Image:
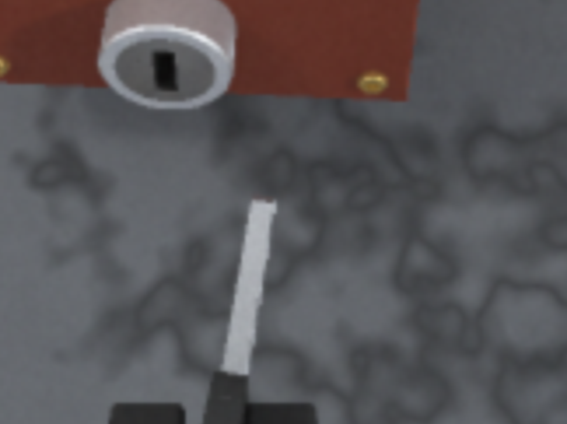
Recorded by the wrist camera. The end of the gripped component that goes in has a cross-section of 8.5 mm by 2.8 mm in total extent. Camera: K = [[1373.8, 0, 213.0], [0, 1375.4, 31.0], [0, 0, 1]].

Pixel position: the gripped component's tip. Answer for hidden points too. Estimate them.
(264, 201)
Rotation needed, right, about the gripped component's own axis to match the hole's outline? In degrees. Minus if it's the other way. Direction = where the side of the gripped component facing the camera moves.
-3
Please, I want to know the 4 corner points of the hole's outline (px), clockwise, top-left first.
(151, 50), (174, 51), (178, 90), (155, 89)
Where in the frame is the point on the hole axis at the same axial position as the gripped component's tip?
(148, 195)
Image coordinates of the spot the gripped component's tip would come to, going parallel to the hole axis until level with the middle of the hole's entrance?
(273, 75)
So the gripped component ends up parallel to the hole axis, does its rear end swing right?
Yes
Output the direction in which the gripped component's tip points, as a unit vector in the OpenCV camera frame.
[0.16, -0.74, 0.65]
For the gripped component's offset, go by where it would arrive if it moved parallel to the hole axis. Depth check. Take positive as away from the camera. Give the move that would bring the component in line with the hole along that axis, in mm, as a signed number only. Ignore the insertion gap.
+1.5
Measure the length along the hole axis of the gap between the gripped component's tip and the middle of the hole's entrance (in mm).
20.9 mm
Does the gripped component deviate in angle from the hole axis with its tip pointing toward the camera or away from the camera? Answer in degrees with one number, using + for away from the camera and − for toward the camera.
2
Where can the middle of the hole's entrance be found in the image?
(165, 71)
